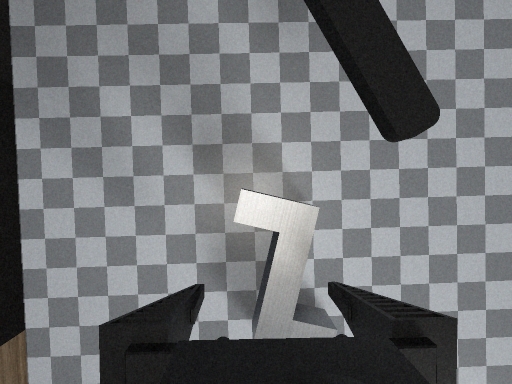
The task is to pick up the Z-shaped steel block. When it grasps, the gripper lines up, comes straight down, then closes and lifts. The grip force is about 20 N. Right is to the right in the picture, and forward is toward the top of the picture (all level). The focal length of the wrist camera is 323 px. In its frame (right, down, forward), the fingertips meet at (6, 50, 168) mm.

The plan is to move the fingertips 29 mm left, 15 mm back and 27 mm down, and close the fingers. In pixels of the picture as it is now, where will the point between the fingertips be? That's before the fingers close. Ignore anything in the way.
(215, 300)

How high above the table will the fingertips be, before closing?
7 mm

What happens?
A finger hits the Z-shaped steel block on the way in.

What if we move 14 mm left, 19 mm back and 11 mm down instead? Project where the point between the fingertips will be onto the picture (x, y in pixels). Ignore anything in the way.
(239, 317)

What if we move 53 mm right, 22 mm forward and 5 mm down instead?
(364, 244)

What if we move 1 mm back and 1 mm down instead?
(266, 290)

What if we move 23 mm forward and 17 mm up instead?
(269, 253)
